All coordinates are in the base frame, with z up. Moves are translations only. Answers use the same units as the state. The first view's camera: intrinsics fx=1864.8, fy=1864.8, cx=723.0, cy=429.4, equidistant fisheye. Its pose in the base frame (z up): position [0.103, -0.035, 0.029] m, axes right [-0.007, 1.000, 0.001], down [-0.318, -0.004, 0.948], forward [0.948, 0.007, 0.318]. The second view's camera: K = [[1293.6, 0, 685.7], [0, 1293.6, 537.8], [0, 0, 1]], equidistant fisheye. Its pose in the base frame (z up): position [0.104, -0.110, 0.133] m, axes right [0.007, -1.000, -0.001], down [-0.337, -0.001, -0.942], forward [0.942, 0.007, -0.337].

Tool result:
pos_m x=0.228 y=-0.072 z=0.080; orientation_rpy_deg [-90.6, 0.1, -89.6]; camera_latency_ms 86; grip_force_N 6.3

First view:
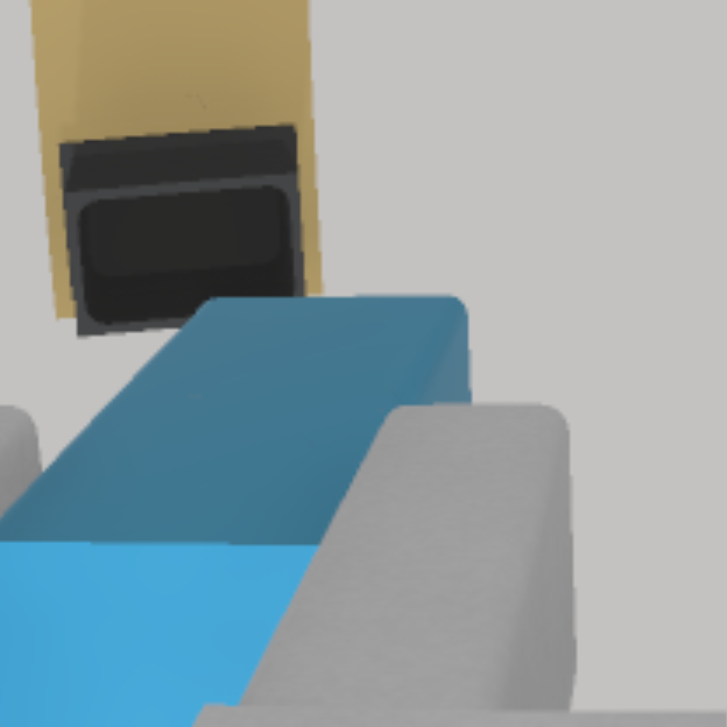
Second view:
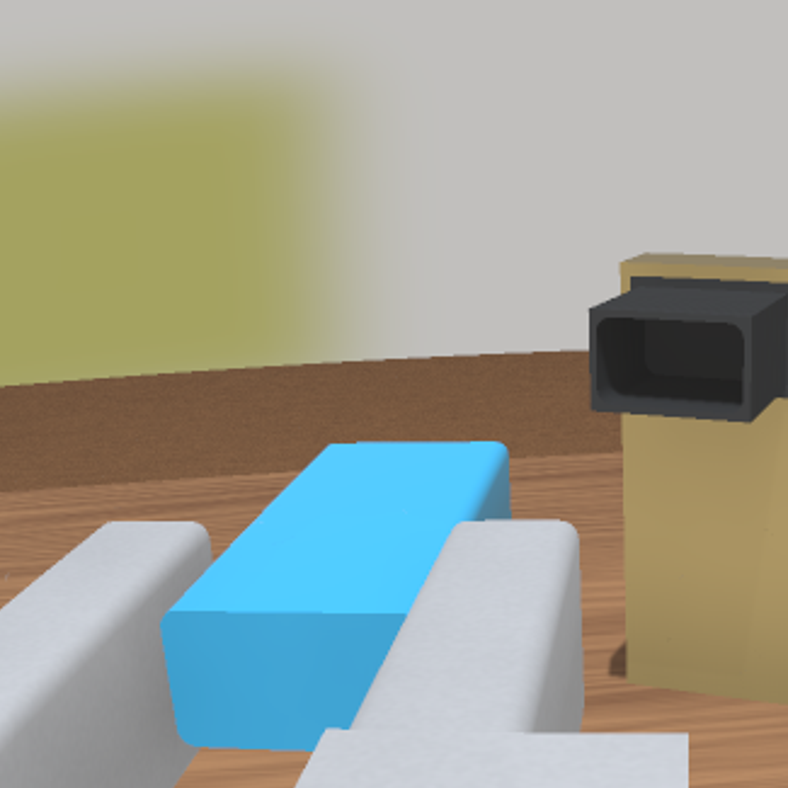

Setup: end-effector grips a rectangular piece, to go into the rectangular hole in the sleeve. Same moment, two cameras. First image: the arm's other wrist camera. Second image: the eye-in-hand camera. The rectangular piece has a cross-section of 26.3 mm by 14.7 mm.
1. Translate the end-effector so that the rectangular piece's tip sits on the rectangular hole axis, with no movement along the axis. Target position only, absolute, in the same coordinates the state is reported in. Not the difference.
x=0.224 y=-0.084 z=0.084
